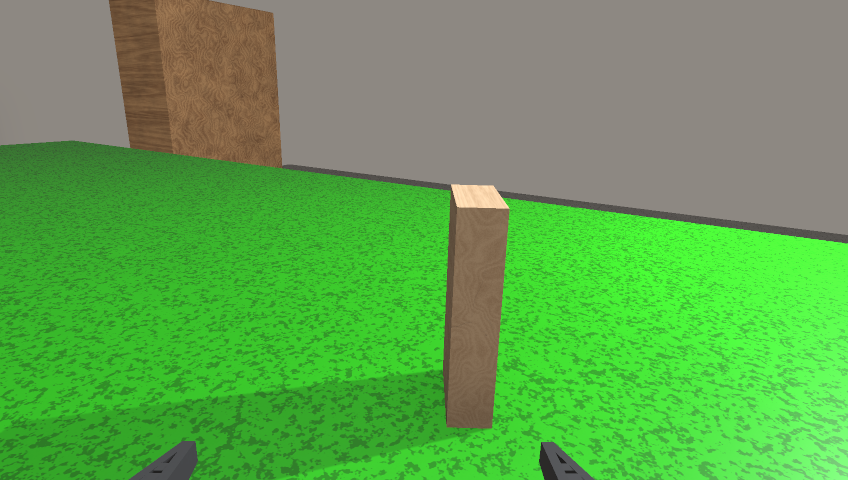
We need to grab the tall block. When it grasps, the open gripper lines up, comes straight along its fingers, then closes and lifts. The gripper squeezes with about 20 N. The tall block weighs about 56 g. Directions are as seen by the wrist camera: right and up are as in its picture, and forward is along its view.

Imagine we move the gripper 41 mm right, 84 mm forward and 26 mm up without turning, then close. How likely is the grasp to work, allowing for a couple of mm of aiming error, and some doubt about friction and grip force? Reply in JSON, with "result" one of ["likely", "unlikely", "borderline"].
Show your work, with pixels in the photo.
Open fingertips: (382, 308) and (588, 311)
Their height above the table: 51 mm
Way in: clear.
The fingers overlap it by 14 mm from their tips.
Width at the pads: 21 mm
Once gripped, the pads press on it head-on.
Weight: about 56 g
Center of mass: (470, 302)
The pads can hold that.
Answer: {"result": "likely"}

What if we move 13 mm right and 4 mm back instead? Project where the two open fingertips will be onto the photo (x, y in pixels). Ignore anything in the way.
(240, 458) and (594, 459)
